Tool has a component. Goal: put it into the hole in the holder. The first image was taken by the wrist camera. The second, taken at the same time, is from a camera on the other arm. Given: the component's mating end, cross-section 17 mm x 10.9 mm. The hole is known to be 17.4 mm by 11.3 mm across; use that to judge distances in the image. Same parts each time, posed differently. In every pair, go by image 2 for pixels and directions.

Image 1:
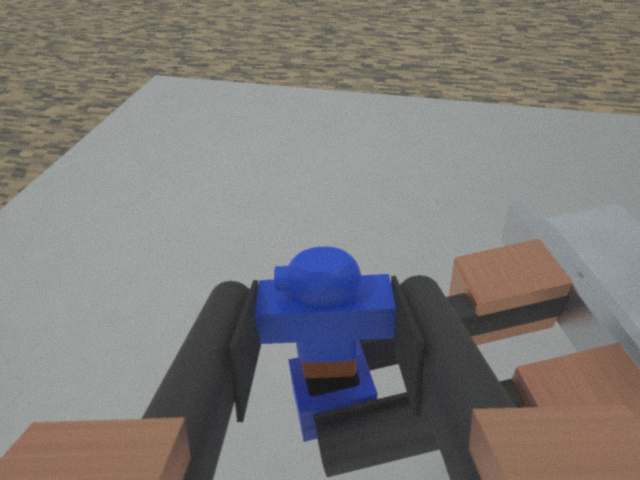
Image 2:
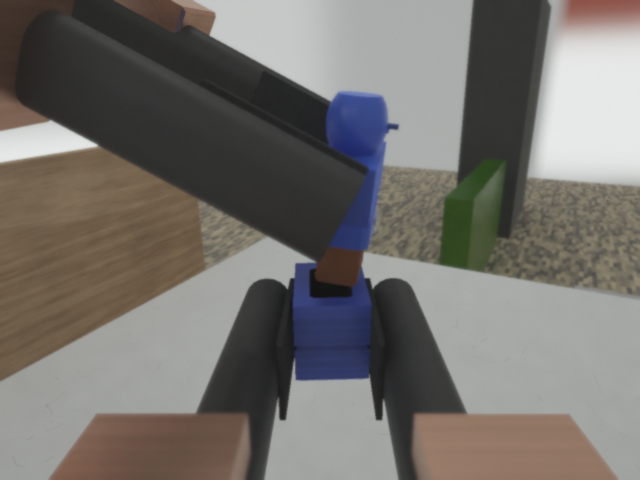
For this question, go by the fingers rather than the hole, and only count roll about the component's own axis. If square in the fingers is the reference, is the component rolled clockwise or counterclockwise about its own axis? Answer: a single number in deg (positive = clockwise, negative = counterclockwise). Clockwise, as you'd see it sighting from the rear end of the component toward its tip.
0
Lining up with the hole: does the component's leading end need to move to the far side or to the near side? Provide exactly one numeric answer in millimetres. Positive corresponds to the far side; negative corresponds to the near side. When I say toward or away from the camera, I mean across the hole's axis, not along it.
0
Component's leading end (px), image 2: (339, 271)
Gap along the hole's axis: 3 mm

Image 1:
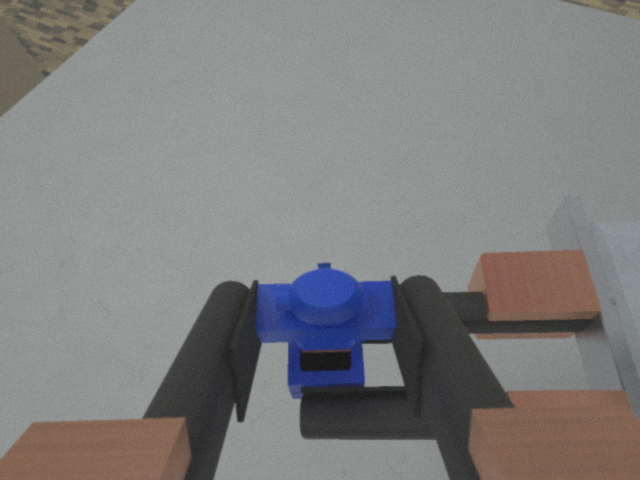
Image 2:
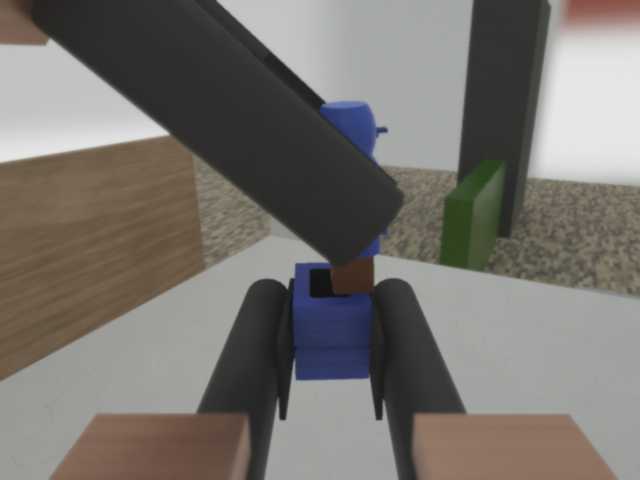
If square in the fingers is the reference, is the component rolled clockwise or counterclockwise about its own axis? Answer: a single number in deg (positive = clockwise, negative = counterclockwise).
0
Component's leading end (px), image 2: (351, 279)
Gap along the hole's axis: 1 mm

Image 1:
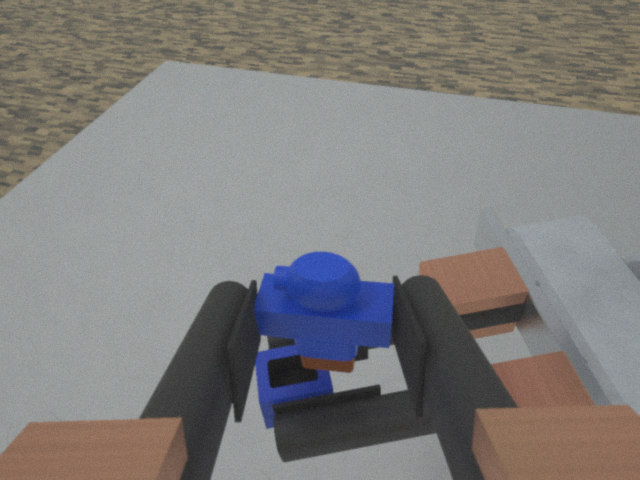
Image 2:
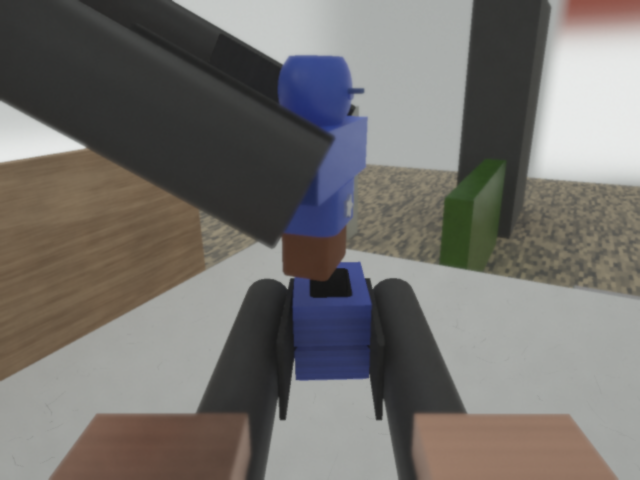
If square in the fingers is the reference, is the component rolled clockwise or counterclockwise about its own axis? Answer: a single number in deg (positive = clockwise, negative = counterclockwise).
+10
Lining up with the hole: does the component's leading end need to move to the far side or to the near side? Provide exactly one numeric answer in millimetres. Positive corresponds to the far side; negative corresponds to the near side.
+13
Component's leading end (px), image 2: (315, 264)
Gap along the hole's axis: 11 mm

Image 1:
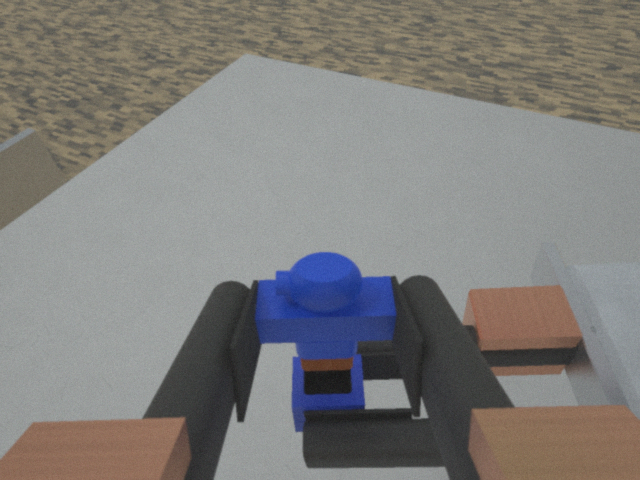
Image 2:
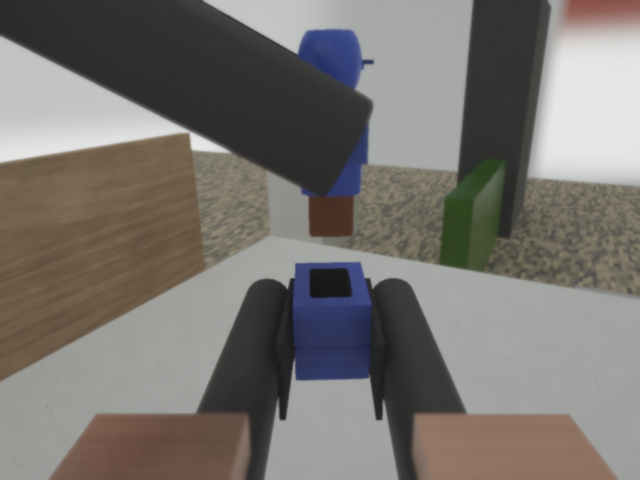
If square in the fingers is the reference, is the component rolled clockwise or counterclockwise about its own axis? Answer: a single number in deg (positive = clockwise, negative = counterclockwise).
0
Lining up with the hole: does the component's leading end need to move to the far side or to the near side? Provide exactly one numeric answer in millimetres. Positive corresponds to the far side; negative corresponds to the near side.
0
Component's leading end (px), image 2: (329, 225)
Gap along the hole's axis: 17 mm
